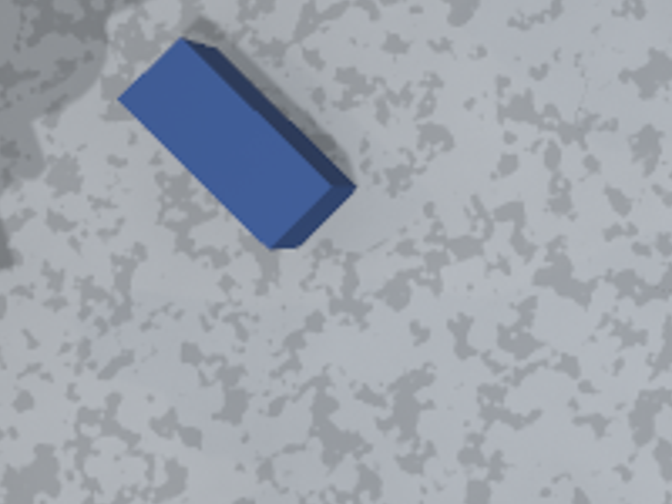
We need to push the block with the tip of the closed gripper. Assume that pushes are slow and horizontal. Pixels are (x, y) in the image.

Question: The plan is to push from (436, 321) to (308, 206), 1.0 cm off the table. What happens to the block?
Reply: It slides along with almost no turn.
